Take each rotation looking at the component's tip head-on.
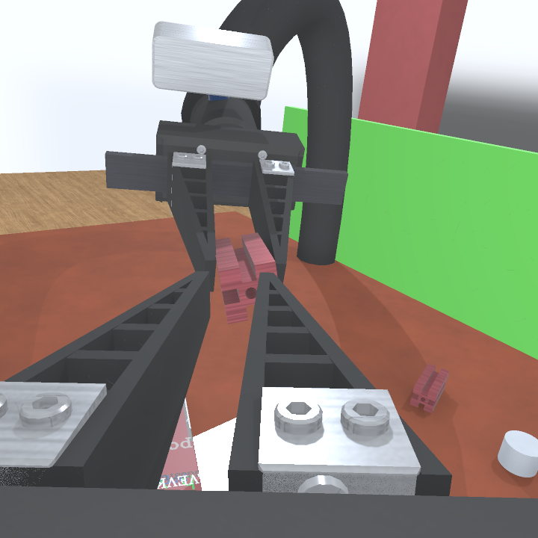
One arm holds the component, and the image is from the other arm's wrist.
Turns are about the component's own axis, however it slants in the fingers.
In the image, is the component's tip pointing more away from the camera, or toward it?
Toward

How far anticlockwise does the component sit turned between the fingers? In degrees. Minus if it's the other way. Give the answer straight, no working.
13.2
